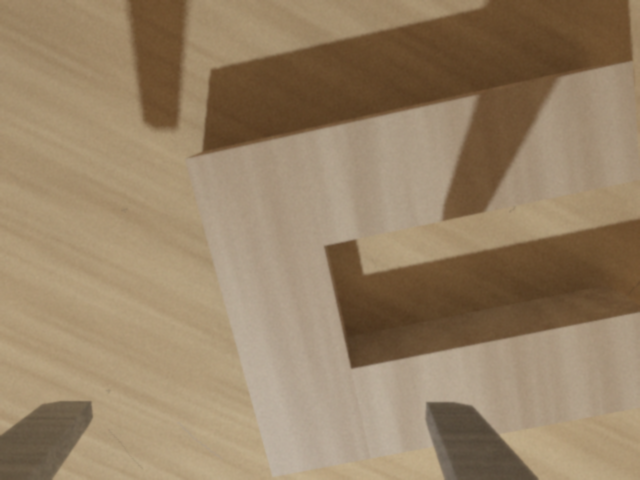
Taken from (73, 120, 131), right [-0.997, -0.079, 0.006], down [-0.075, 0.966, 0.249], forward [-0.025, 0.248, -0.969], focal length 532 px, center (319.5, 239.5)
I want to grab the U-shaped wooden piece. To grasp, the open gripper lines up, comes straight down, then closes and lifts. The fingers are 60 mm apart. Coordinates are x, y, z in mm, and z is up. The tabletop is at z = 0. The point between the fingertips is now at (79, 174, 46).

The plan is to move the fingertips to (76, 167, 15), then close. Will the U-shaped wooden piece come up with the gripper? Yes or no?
Yes

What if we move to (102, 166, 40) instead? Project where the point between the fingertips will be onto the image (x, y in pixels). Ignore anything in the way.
(139, 343)

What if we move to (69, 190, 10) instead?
(310, 387)

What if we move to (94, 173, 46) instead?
(171, 397)

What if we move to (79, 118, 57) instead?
(272, 80)
